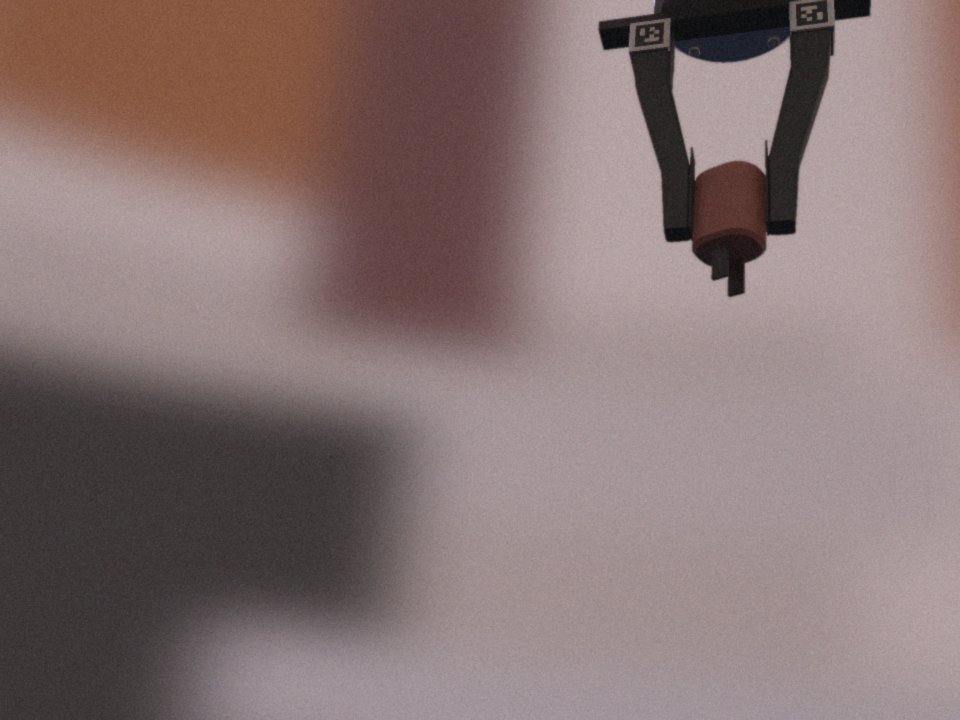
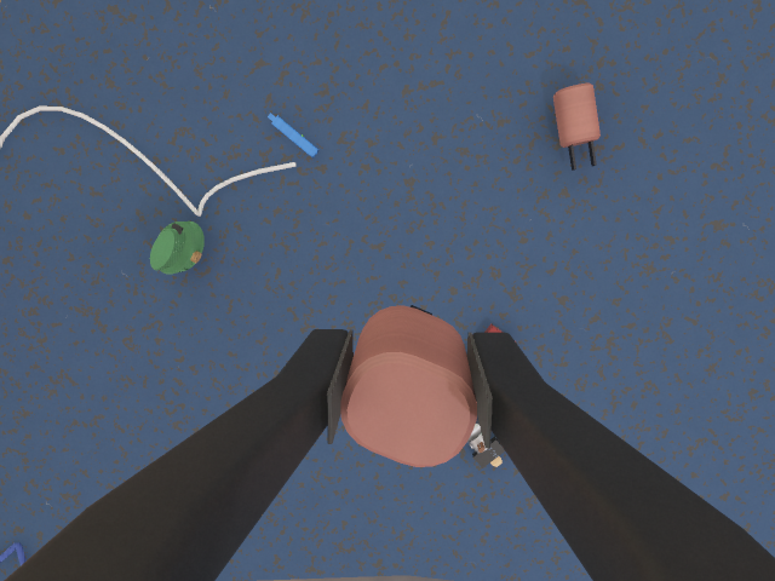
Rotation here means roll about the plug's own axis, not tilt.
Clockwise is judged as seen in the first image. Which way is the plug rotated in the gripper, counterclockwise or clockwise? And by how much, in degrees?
counterclockwise, 23°
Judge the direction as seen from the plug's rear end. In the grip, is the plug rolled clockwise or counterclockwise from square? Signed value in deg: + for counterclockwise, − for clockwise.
-23
